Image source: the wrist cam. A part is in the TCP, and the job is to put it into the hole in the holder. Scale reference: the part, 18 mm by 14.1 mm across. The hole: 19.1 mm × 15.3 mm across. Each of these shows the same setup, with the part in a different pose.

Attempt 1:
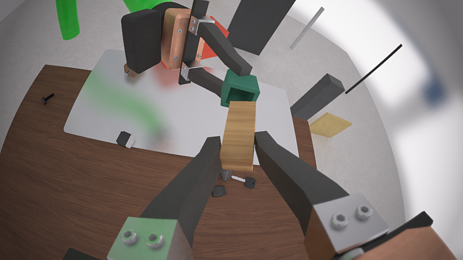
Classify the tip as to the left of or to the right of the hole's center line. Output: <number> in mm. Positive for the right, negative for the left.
2
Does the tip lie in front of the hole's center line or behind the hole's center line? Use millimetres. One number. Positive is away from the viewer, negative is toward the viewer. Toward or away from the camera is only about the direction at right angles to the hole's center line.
1
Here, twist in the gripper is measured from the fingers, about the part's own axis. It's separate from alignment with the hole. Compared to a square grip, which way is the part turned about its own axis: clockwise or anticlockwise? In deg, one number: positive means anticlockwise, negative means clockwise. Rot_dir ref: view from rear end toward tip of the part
1
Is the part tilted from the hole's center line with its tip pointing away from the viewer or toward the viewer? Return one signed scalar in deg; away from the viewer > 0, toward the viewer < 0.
-5
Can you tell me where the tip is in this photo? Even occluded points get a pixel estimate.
(243, 108)

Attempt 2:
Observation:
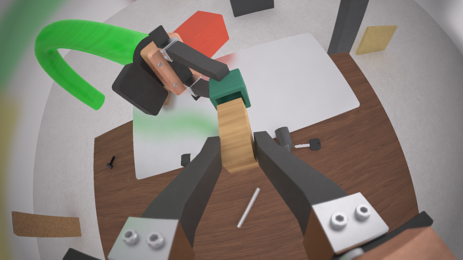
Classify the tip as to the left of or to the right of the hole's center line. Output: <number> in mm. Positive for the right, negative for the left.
0
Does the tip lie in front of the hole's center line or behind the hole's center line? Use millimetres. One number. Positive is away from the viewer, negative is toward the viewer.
0
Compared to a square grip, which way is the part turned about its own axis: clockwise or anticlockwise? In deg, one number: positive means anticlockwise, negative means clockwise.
14
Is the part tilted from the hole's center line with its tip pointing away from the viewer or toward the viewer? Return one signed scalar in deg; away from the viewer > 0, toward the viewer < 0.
0
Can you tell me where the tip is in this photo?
(232, 107)
